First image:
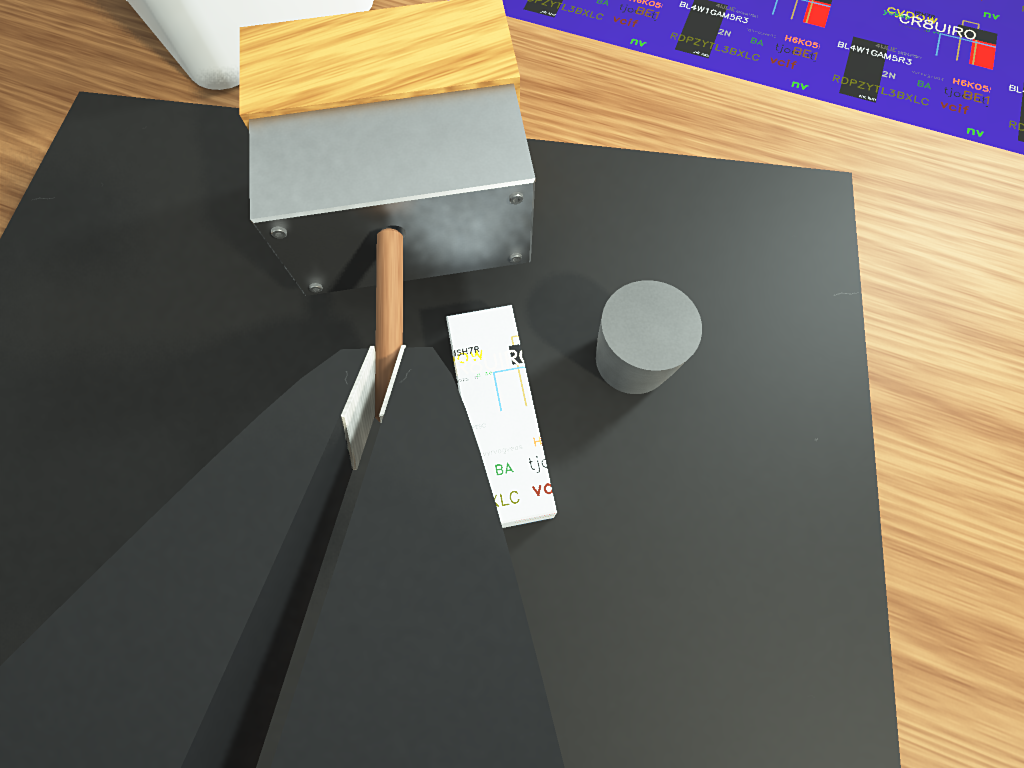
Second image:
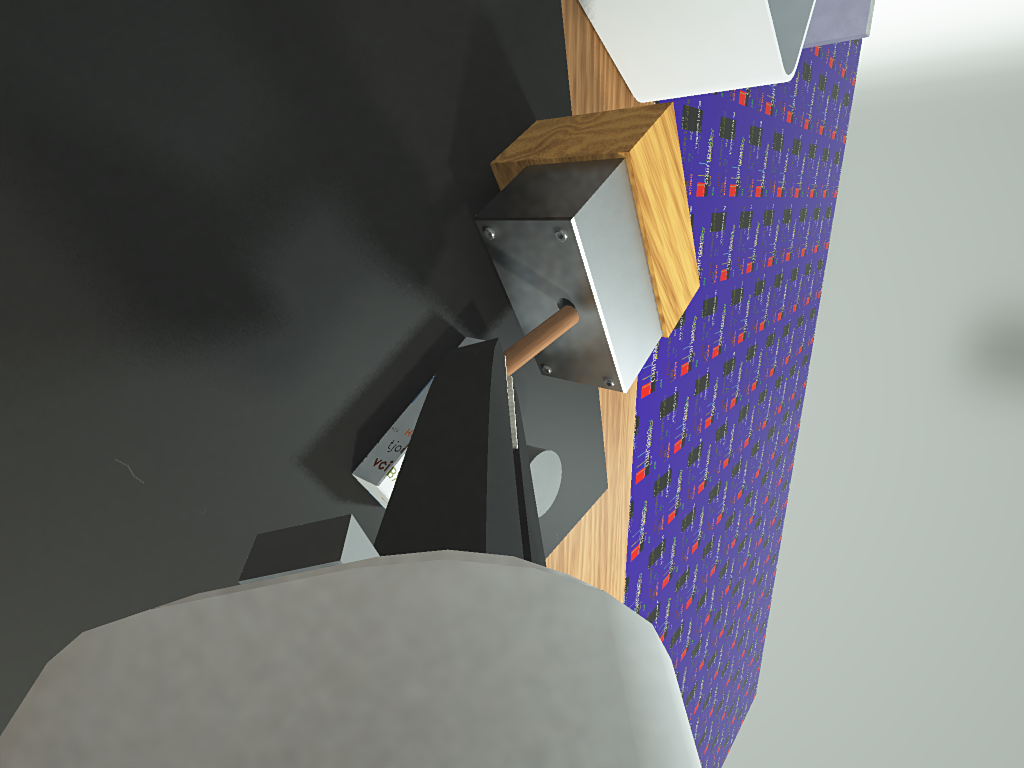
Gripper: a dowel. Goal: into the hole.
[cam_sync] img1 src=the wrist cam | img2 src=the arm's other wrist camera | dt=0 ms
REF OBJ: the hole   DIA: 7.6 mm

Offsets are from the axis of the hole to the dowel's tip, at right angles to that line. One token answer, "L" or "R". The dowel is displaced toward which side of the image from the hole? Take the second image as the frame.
R
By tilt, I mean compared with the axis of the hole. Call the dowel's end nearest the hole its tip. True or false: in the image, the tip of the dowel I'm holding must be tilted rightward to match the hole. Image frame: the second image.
False
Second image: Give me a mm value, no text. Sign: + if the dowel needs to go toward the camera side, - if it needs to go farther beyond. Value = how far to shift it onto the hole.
-3.3
